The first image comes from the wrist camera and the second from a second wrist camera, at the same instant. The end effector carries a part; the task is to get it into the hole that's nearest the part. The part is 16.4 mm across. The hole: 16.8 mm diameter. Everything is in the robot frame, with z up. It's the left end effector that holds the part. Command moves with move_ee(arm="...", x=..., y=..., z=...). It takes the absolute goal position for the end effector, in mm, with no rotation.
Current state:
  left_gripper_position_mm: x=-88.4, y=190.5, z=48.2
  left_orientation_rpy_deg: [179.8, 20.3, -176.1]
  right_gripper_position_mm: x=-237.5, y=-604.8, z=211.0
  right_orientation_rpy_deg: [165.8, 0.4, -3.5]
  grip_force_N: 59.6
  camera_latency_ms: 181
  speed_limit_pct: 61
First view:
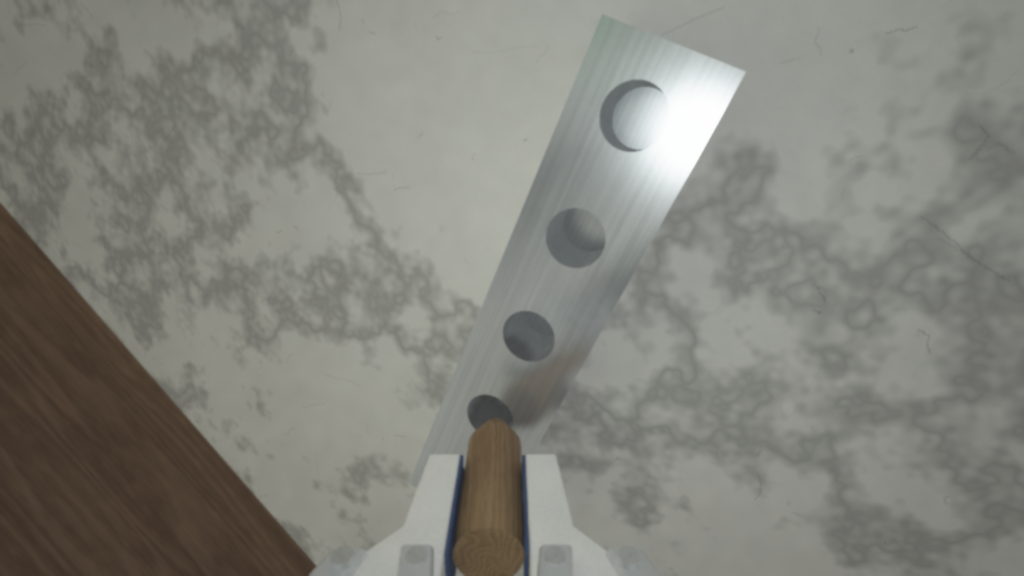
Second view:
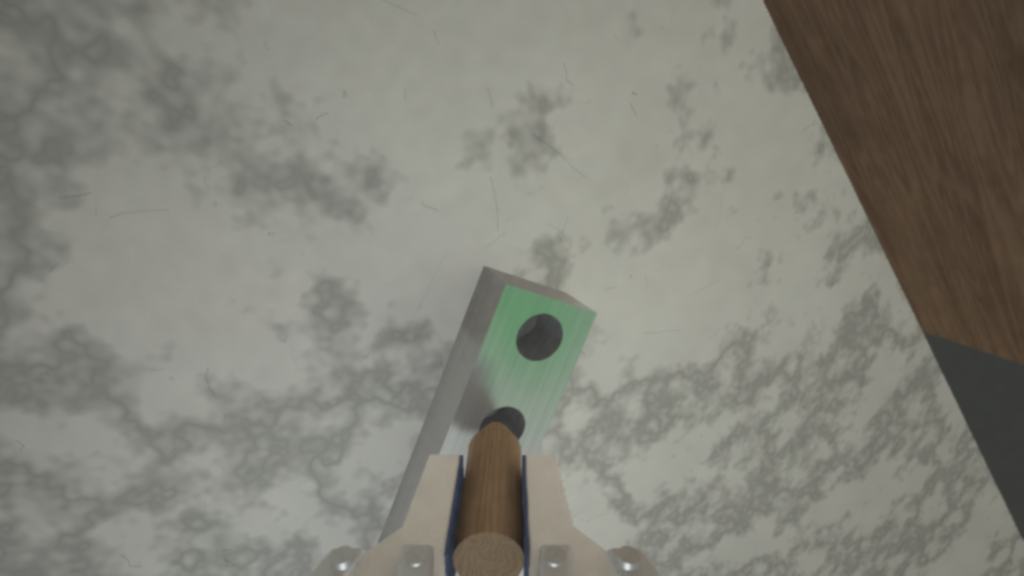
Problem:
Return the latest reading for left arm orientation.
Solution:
[179.8, 20.3, -176.1]
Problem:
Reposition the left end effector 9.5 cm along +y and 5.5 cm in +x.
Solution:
move_ee(arm="left", x=-33.4, y=285.5, z=48.2)
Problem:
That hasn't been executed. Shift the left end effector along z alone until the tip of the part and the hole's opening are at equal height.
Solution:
move_ee(arm="left", x=-88.4, y=190.5, z=45.5)
